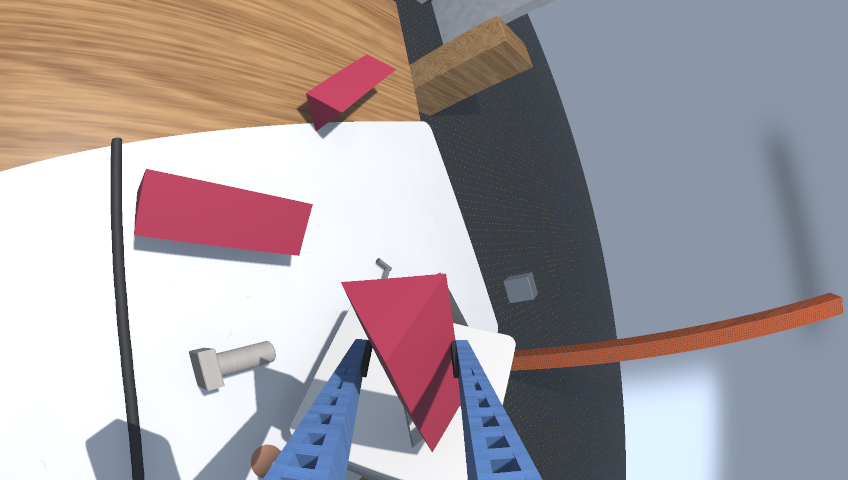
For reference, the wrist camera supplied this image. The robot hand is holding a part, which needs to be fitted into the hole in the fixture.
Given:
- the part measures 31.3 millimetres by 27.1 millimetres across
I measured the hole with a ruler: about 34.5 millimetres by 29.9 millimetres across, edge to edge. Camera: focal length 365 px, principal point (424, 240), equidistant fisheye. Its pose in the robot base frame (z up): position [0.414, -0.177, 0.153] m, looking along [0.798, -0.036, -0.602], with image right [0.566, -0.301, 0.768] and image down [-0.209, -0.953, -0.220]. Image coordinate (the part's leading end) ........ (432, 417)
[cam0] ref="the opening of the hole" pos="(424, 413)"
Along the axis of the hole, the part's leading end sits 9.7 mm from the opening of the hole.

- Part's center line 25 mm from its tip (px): (425, 399)
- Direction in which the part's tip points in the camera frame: [0.14, 0.72, 0.68]
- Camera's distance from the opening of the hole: 19.6 cm
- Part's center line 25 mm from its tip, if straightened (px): (429, 402)
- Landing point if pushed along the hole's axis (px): (432, 422)

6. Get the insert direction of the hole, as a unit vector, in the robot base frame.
[0.46, -0.71, -0.54]

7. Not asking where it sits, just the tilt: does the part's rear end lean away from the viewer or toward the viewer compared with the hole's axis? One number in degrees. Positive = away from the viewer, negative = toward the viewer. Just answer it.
3

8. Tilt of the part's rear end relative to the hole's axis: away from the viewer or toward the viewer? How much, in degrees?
3° away

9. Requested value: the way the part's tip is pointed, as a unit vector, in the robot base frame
[0.47, -0.75, -0.46]

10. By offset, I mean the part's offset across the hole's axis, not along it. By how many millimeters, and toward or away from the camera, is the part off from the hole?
6 mm toward the camera.

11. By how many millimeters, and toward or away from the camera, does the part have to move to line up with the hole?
6 mm away from the camera.

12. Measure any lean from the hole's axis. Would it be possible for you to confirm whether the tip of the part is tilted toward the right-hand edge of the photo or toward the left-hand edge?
It is tilted toward the right-hand edge.

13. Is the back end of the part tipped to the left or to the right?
left

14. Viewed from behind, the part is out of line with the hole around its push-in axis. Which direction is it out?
Counterclockwise
